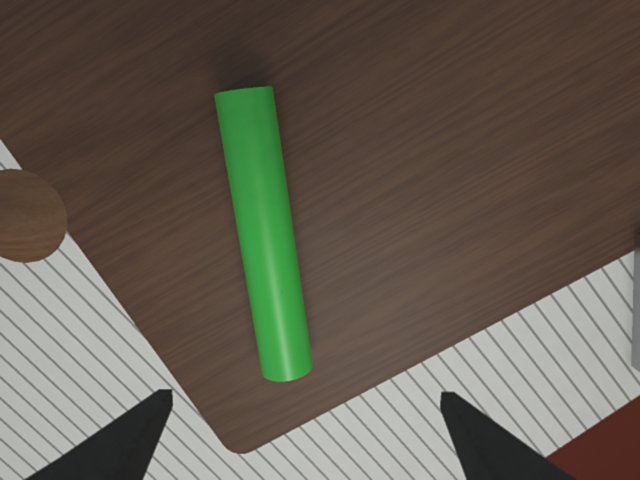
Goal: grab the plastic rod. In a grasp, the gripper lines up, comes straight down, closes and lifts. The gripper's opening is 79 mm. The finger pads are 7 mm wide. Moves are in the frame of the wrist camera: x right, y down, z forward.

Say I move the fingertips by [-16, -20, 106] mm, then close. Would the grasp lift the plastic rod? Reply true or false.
true

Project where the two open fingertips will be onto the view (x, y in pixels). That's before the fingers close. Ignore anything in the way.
[202, 291] and [358, 293]

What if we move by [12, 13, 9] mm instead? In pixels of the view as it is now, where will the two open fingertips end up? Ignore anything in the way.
[219, 428] and [471, 430]

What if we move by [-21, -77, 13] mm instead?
[118, 142] and [364, 147]

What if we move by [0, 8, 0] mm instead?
[172, 423] and [440, 425]

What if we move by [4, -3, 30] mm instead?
[209, 363] and [431, 365]
